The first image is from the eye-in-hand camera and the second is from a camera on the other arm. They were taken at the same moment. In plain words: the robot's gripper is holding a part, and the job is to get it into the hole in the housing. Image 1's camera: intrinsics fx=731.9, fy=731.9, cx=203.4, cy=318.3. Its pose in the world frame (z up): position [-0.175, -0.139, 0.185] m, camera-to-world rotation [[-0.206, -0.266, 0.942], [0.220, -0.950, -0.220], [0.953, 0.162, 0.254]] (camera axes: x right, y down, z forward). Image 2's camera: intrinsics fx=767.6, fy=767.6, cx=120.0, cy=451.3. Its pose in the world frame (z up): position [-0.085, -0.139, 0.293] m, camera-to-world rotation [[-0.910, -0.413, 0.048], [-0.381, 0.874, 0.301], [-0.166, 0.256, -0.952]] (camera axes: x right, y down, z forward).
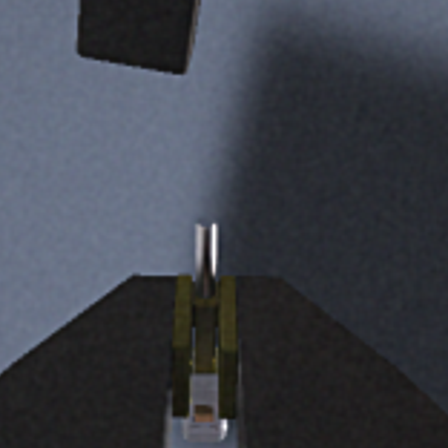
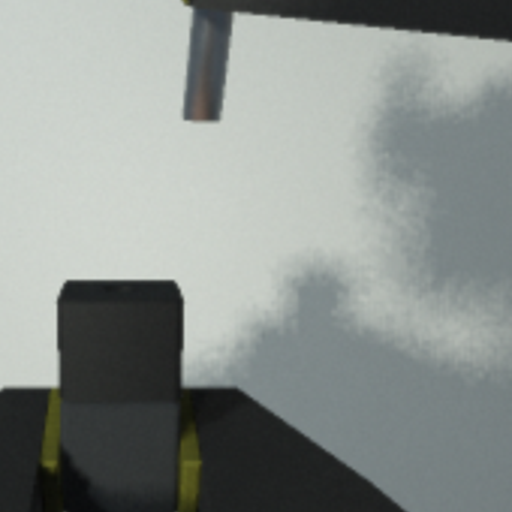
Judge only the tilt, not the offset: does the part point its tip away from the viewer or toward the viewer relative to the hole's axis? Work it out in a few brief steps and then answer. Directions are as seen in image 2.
If it were straight, the part would be seen about 91° from end-on
It's seen about 83° from end-on
Its tail end leans 91 - 83 = 8° toward the viewer, so its tip points away from the viewer
So: away
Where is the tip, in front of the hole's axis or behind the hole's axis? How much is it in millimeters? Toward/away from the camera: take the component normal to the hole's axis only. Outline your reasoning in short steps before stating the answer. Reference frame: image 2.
Image 2: tip at [201, 120], hole at [120, 288]
Image 1: tip at [206, 221], hole at [138, 50]
Let g be the gap along the axis, d the offset away from image 2's camera, and s the offset to the right in image 2
s ≈ 8.7 mm
In image 2 it looks 16.6 mm out along the axis: 0.98 g + 0.18 d - 0.01 s = 16.6
In image 1 it looks 11.9 mm across the axis (right is positive): -1.0 d - 0.05 s = 11.9
Solving: g = 19.3 mm, d = -12.3 mm
So: in front, 12.3 mm
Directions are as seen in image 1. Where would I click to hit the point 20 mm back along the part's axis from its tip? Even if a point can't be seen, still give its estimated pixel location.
[205, 340]
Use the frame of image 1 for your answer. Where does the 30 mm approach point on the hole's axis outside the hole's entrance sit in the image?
[117, 244]
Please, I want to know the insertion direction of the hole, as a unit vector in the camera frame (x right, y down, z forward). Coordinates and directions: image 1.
[0.16, -0.80, -0.58]
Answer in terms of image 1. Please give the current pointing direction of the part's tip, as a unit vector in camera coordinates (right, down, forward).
[0.01, -0.85, -0.53]
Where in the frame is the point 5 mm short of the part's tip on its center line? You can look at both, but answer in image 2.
[207, 65]
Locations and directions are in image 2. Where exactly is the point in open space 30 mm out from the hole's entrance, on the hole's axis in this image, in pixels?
[120, 16]
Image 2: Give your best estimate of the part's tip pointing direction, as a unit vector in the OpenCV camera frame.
[-0.06, 0.85, 0.52]
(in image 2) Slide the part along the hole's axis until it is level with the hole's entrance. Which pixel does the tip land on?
[194, 309]
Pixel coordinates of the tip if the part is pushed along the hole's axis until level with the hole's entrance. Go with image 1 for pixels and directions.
[231, 87]
